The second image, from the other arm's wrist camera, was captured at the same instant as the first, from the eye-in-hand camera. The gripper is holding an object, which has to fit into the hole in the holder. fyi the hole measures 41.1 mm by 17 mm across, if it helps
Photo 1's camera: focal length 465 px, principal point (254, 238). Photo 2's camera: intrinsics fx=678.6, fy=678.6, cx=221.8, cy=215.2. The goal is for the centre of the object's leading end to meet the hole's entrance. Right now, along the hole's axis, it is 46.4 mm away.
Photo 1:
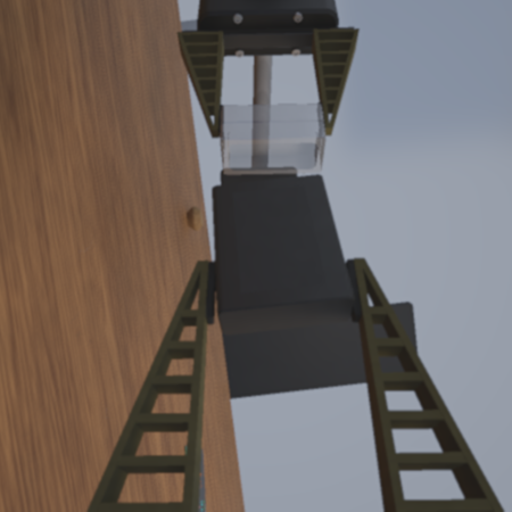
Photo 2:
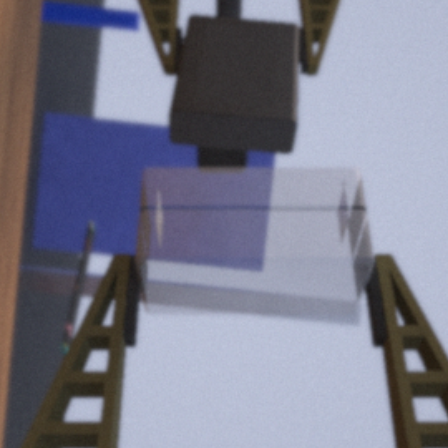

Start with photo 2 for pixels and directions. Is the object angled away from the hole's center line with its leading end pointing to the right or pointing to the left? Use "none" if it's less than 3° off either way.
Left
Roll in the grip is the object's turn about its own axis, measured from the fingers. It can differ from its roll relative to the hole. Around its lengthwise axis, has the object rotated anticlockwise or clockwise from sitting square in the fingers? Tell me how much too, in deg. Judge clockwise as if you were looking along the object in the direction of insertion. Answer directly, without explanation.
Anticlockwise, 3°
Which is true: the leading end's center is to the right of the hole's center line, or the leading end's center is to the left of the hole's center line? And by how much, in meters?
Left, 0.0044 m
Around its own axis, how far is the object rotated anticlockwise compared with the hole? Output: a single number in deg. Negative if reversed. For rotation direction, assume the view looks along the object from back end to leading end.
2
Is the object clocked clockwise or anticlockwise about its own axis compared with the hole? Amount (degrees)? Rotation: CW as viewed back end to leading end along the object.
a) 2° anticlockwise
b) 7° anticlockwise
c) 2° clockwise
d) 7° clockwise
a
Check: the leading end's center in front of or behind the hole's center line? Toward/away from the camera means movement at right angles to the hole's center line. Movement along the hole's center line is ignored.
Behind
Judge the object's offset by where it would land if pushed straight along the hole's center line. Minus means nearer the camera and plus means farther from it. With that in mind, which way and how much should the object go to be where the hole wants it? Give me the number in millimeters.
-28.6 mm
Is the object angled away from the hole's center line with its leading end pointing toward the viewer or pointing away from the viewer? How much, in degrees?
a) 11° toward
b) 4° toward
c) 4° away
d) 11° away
b
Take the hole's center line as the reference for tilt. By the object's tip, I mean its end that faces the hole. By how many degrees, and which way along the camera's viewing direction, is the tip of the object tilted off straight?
4° toward the camera
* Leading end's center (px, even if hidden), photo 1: (267, 193)
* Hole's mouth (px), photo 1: (272, 157)
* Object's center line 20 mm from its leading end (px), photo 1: (274, 237)
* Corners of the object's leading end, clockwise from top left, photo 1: (212, 185), (321, 173), (319, 200), (217, 212)
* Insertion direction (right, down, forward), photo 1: [-0.01, -0.82, 0.57]
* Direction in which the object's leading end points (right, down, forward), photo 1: [-0.09, -0.77, 0.63]
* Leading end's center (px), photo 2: (232, 133)
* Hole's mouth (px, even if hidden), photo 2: (250, 198)
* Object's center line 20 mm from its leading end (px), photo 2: (236, 90)
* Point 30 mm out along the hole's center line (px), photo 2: (247, 104)
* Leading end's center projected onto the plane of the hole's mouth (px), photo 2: (233, 264)
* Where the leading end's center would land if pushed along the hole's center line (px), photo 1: (265, 107)
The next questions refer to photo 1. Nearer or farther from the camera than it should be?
nearer
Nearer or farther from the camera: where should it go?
farther
